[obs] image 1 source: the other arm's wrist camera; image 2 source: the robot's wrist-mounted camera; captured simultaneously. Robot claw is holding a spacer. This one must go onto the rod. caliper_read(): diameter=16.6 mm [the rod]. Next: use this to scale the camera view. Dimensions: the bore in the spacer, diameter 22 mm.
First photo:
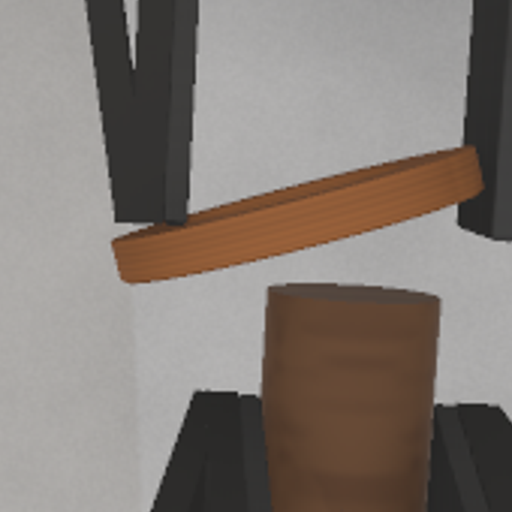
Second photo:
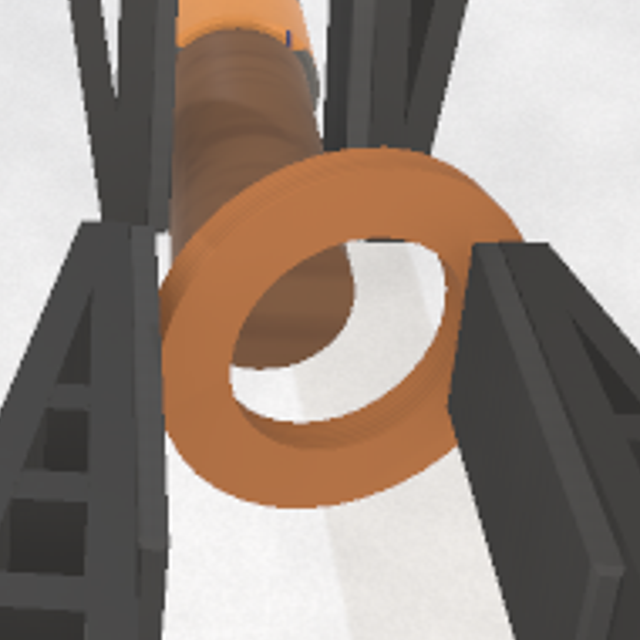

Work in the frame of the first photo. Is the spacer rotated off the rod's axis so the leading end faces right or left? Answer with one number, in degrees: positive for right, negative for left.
18

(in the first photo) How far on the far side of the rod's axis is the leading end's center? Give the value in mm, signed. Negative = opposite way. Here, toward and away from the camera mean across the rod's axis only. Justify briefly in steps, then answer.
The first photo: leading end at [300, 235], rod at [353, 293]
The second photo: leading end at [331, 320], rod at [263, 294]
Let g be the gap along the axis, d the offset away from the first photo's camera, and s the offset to the right in the first photo
s ≈ -5.4 mm
In the first photo it looks 5.1 mm out along the axis: 0.99 g + 0.1 d = 5.1
In the second photo it looks 3.0 mm out along the axis: 0.53 g + 0.81 d - 0.26 s = 3.0
Solving: g = 5.3 mm, d = -1.5 mm
Answer: -1.5

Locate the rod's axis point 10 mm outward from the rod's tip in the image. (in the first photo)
[360, 188]

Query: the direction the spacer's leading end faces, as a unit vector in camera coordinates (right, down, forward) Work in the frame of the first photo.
[0.26, 0.96, 0.09]

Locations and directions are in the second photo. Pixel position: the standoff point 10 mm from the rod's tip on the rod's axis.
[272, 355]

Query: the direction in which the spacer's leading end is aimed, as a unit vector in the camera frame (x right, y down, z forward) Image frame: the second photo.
[-0.24, -0.44, 0.87]

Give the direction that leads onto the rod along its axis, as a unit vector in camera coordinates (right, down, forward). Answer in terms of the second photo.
[0.06, -0.43, 0.90]

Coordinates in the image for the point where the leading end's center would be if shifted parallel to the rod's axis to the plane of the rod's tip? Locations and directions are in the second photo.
[324, 289]

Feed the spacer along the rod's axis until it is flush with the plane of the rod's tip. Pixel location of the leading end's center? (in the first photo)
[296, 291]
